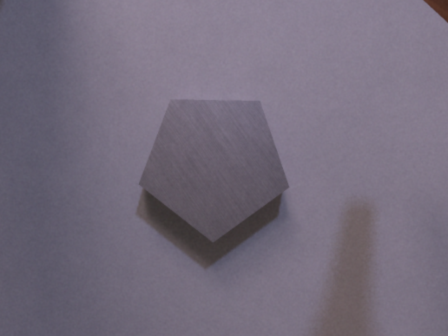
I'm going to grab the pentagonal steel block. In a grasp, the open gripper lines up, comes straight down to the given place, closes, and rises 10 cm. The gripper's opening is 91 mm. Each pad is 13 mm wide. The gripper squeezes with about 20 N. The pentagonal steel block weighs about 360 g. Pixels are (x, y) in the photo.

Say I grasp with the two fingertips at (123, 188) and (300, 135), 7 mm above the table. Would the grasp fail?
No.
